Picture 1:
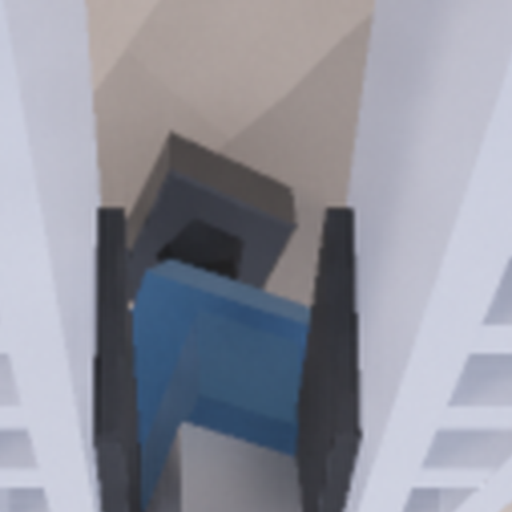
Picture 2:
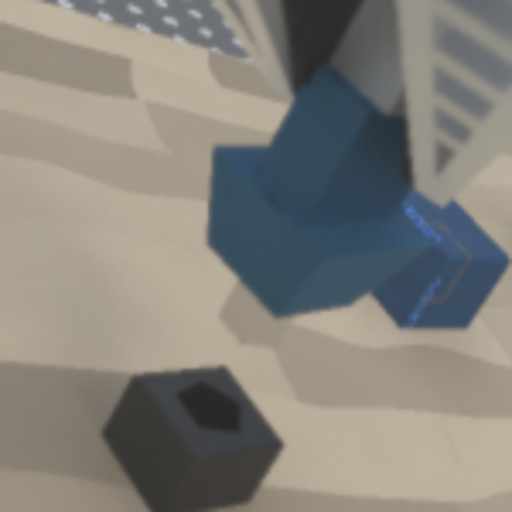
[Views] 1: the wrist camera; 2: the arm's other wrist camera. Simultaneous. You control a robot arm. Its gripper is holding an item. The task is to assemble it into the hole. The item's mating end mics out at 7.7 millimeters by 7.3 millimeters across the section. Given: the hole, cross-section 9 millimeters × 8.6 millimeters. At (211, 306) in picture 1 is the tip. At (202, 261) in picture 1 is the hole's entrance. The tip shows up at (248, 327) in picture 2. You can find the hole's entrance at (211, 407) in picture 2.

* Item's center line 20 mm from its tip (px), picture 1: (214, 412)
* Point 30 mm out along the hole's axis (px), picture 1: (206, 412)
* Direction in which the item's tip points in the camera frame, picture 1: [0.00, -0.58, 0.81]
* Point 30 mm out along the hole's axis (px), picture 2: (328, 207)
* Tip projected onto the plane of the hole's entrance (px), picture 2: (201, 408)
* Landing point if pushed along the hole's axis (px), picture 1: (209, 249)
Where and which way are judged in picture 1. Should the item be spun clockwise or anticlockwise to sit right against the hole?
clockwise
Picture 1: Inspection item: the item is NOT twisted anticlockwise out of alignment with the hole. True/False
False
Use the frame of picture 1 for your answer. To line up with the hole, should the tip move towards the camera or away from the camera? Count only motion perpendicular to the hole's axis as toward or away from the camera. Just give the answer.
Away
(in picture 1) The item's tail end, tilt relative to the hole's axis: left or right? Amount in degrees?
0 degrees
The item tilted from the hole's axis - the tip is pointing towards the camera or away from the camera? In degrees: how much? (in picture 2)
0 degrees
